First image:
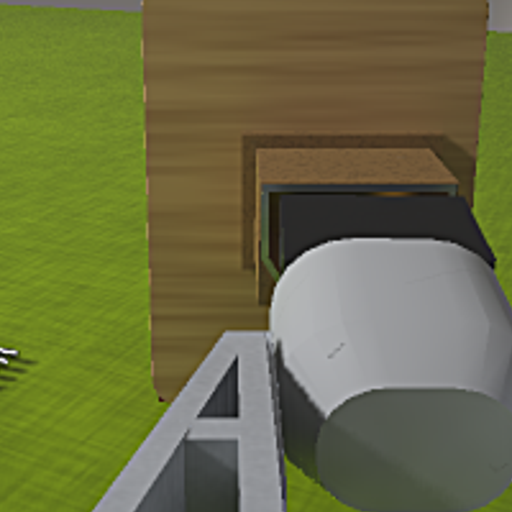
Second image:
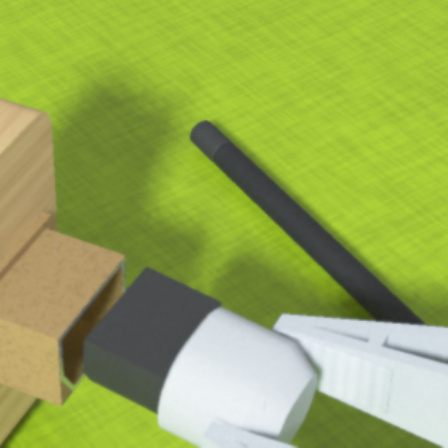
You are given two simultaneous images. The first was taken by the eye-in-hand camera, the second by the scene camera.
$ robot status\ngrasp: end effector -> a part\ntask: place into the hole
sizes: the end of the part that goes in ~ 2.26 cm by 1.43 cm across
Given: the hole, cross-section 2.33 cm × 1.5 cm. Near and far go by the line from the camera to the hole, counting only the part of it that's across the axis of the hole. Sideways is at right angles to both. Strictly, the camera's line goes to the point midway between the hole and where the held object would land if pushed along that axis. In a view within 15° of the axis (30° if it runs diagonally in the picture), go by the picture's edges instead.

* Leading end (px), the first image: (368, 245)
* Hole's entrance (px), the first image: (356, 245)
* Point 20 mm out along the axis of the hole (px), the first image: (381, 310)
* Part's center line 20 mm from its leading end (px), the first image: (389, 332)
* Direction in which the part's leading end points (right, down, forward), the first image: [0.03, -0.39, 0.92]
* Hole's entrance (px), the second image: (93, 329)
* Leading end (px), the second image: (112, 327)
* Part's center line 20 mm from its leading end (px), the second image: (204, 373)
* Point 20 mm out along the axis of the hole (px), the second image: (187, 364)
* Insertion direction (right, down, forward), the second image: [-0.90, -0.25, 0.37]
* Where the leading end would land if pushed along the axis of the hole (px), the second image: (96, 321)
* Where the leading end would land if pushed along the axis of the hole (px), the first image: (364, 236)

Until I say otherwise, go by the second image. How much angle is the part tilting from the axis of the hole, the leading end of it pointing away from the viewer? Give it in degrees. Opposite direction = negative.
-4

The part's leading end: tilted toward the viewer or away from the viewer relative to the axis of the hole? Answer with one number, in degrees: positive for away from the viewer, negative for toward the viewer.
-4

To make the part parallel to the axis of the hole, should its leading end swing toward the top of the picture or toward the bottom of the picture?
Down

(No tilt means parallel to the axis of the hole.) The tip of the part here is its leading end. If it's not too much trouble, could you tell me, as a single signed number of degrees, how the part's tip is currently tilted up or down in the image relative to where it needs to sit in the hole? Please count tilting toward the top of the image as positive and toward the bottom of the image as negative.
+6°

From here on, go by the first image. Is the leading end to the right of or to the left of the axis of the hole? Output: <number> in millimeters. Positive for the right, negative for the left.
1.4

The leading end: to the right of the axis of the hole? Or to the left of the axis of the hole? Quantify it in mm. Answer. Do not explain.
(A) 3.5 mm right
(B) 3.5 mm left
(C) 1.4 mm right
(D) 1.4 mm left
C
